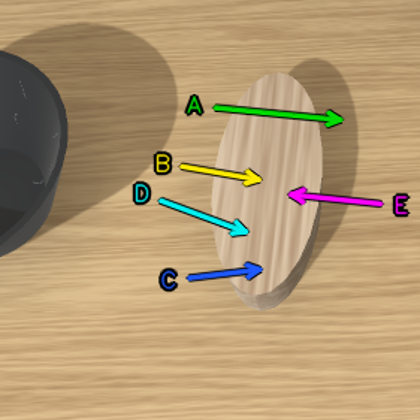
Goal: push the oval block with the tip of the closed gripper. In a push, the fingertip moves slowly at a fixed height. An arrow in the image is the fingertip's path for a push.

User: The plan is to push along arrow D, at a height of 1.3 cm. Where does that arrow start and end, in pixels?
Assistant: From (161, 200) to (245, 231)

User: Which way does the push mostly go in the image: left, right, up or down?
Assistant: right

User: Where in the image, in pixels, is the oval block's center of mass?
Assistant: (270, 186)

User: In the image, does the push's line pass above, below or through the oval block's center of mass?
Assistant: Below it

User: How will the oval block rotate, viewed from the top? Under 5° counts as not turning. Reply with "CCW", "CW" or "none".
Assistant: CCW
